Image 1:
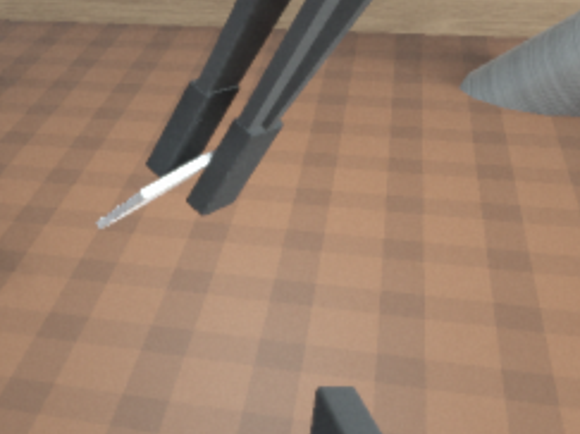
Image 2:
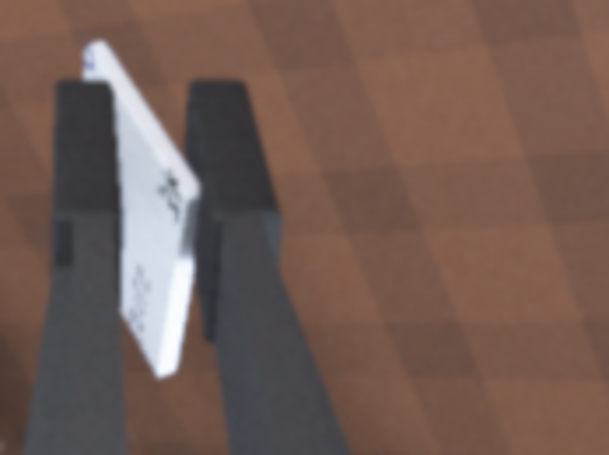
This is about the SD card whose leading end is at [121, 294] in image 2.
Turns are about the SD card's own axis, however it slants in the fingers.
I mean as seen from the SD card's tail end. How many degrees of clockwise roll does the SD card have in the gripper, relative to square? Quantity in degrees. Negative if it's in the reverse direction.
-24
